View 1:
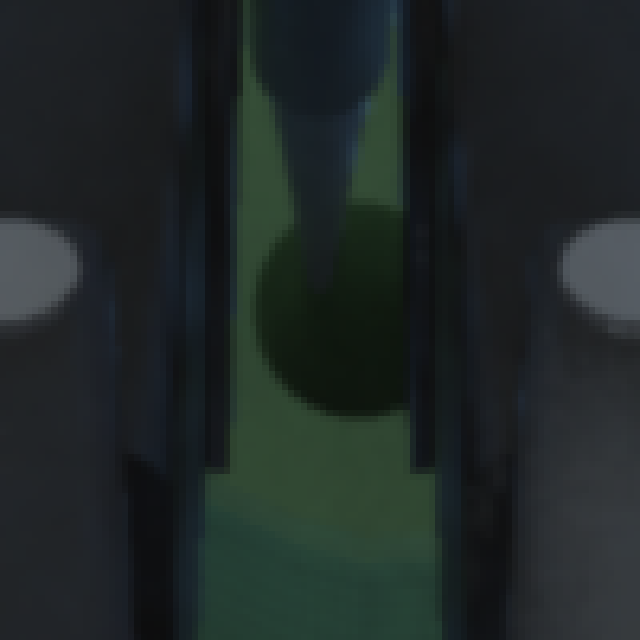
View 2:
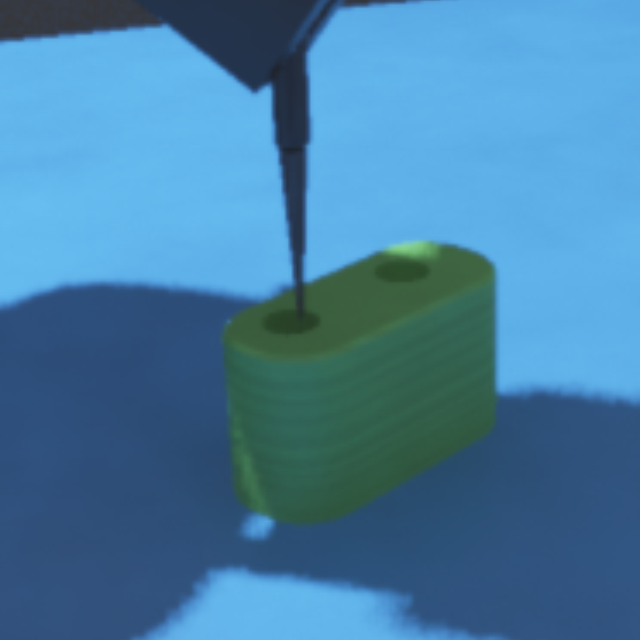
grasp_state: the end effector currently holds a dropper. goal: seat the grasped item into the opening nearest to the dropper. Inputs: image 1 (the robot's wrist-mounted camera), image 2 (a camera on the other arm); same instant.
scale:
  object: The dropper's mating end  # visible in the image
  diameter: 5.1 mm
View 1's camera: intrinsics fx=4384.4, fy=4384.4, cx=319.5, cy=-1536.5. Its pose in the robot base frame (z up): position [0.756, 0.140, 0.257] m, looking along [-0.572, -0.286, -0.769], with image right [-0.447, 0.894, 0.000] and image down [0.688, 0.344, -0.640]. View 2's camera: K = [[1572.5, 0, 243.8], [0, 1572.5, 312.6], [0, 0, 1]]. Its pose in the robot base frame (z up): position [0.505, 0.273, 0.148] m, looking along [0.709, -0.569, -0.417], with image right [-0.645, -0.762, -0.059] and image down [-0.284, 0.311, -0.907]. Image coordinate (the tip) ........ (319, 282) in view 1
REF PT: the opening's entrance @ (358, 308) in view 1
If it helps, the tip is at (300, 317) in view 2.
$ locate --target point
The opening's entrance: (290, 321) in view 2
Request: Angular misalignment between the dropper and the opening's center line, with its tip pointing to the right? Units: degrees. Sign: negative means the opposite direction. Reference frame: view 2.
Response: 0
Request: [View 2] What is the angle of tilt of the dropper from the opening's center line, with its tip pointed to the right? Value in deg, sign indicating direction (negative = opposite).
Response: 0
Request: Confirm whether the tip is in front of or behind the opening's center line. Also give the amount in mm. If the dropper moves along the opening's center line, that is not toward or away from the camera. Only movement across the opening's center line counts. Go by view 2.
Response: 1.3 mm behind
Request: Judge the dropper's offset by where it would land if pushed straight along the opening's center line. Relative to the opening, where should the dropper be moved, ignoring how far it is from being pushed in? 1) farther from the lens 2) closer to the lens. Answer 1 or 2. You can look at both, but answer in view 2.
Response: 2
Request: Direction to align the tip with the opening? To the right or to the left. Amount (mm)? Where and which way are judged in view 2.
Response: 1.8 mm left
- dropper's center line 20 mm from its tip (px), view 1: (319, 142)
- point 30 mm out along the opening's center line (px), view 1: (362, 93)
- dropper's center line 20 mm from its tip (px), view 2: (295, 210)
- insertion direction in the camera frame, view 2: [0.06, 0.91, 0.42]
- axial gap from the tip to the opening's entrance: 0.2 mm
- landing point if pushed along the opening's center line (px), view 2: (300, 317)
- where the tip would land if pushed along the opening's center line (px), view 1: (319, 283)
